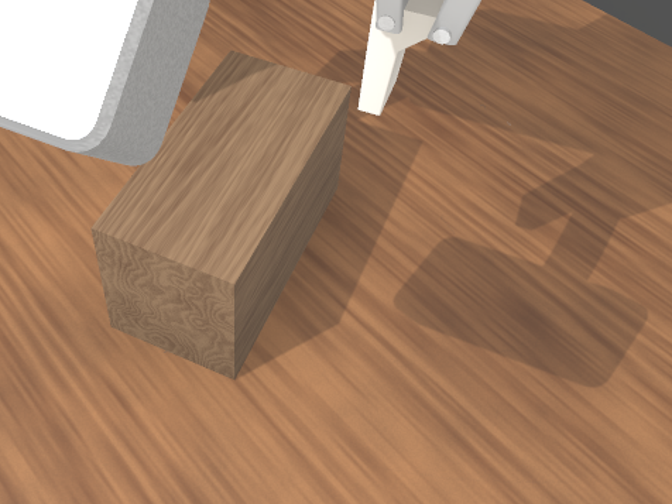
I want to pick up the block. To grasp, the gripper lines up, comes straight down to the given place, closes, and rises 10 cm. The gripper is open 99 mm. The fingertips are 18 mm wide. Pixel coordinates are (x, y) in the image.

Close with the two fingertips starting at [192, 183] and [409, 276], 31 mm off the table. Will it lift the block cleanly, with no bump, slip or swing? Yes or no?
No
